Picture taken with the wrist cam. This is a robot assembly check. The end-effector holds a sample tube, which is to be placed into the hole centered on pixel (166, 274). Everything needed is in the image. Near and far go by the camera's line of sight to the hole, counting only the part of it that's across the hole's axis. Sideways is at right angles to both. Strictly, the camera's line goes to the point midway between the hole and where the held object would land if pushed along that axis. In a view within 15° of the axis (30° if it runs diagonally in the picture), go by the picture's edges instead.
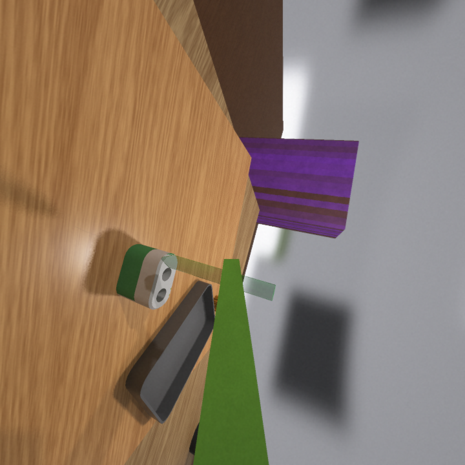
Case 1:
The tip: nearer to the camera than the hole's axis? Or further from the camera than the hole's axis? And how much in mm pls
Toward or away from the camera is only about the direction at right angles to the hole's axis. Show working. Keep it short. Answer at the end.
Tip at x=162, y=258, hole at x=166, y=274
Gap along the axis ≈ 11.9 mm
Pushed straight in, it lands at x=149, y=254
Its miss has a component of 23.7 px nearer to the camera
Scale that way ≈ 0.78 px/mm
Offset = 23.7 / 0.78 = 30.4 mm
Answer: Nearer, 30.4 mm
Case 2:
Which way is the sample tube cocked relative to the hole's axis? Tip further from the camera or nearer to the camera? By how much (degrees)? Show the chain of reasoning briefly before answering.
If it were straight, the sample tube would be seen about 53° from end-on
It's seen about 53° from end-on
Its rear end leans 53 - 53 = 0°
Answer: 0°
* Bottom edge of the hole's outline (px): x=164, y=281
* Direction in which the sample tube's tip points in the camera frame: [-0.92, -0.20, 0.32]
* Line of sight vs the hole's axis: 56°
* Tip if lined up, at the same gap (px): x=178, y=278
